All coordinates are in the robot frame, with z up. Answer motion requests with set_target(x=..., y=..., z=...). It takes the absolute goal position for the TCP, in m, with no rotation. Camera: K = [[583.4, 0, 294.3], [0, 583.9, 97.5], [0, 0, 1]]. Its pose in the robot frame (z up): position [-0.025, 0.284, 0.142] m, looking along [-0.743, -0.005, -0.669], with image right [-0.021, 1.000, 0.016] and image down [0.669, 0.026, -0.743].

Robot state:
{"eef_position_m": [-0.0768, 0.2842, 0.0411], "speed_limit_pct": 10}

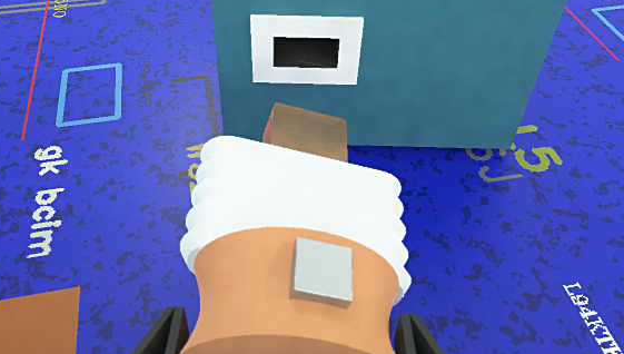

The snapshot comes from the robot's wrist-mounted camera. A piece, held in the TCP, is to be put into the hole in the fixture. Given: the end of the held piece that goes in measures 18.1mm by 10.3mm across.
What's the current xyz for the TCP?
[-0.0768, 0.2842, 0.0411]
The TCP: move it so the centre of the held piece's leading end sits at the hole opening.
set_target(x=-0.1053, y=0.2843, z=0.0413)
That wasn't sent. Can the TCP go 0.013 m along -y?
set_target(x=-0.0768, y=0.2712, z=0.0411)
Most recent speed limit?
10%
